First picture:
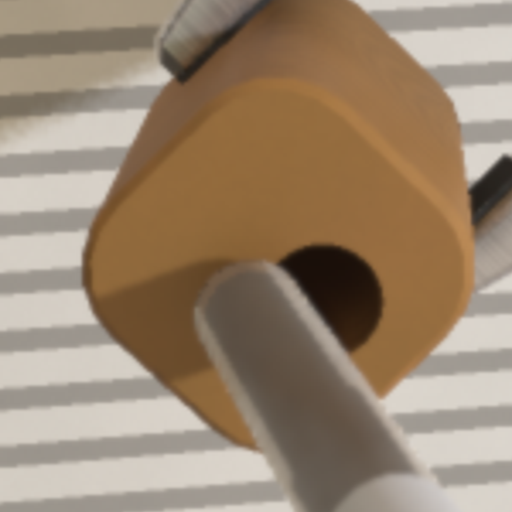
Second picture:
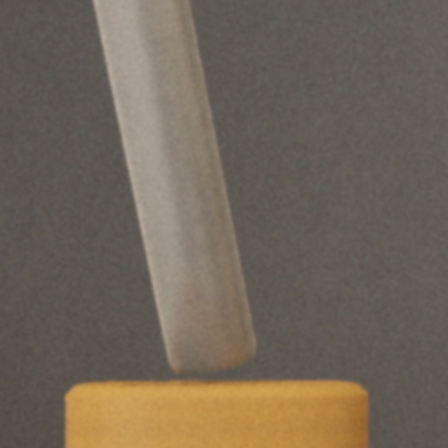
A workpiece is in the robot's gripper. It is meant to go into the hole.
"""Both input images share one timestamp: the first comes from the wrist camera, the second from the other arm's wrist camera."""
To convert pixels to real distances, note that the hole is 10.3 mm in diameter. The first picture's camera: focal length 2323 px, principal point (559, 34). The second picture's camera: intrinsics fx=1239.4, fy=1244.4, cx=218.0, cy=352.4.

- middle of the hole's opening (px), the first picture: (322, 302)
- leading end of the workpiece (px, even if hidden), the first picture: (246, 309)
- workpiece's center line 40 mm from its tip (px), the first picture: (359, 488)
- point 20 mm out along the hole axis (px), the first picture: (313, 378)
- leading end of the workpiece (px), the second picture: (214, 363)
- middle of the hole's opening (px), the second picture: (170, 384)
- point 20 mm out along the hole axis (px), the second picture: (169, 182)
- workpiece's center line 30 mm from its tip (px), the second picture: (155, 69)
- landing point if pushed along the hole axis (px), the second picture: (214, 383)
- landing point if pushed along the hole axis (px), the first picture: (248, 302)
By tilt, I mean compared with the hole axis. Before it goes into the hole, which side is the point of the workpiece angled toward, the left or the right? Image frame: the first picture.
It's angled toward the left.
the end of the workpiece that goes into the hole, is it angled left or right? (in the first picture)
left
